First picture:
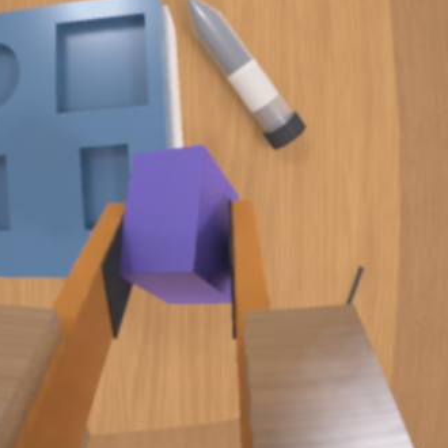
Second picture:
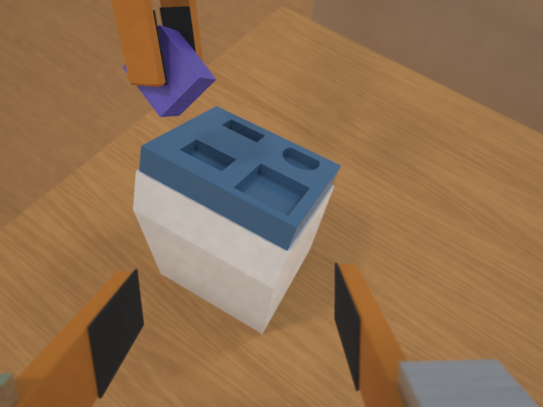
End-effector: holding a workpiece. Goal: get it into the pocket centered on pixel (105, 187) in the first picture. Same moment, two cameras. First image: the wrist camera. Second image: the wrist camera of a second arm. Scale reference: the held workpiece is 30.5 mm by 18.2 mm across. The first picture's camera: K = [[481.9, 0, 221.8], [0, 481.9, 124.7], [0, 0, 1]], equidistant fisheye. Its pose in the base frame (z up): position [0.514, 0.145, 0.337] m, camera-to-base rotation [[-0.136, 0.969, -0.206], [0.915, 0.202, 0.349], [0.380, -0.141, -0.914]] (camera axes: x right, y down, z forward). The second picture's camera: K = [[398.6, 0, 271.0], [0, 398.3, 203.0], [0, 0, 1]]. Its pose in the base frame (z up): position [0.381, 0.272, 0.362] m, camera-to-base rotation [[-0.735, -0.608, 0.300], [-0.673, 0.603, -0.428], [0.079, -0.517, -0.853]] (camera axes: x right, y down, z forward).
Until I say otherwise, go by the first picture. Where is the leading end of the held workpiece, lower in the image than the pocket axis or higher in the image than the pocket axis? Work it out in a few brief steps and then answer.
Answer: Leading end at (204, 249), pocket at (105, 187)
Gap along the axis ≈ 44.9 mm
Pushed straight in, it lands at (210, 232)
Its miss has a component of 43.8 px toward the bottom of the picture
Scale that way ≈ 2.72 px/mm
Offset = 43.8 / 2.72 = 16.1 mm
Answer: lower
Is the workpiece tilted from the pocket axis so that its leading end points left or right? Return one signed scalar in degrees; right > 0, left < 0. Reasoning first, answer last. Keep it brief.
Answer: Leading end at (204, 249)
20 mm back along its center line: (175, 222)
If it were straight, that would be at (201, 261)
The difference has a component of 26.3 px left
At about 4.28 px/mm, that's 26.3 / 4.28 = 6.1 mm
Its rear end leans asin(6.1 / 20) = 18° that way, so its leading end points right
Answer: 18
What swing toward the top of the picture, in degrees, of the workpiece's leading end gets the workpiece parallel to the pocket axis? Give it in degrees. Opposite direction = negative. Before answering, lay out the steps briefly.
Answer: Leading end at (204, 249)
20 mm back along its center line: (175, 222)
If it were straight, that would be at (201, 261)
The difference has a component of 37.5 px toward the top of the picture
At about 4.22 px/mm, that's 37.5 / 4.22 = 8.9 mm
Its rear end leans asin(8.9 / 20) = 26° that way, so its leading end points toward the bottom of the picture
Answer: 26
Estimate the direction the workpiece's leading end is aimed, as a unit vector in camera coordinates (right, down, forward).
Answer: [0.32, 0.54, 0.78]
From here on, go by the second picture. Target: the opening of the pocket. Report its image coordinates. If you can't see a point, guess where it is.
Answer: (208, 154)
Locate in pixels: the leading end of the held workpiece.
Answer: (151, 92)
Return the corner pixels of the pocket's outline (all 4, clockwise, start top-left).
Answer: (179, 149), (196, 139), (236, 159), (221, 171)
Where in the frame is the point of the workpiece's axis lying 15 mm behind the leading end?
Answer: (170, 72)
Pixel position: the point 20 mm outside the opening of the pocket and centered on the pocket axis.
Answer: (213, 127)
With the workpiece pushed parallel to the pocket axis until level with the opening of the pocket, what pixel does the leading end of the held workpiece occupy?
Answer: (145, 164)
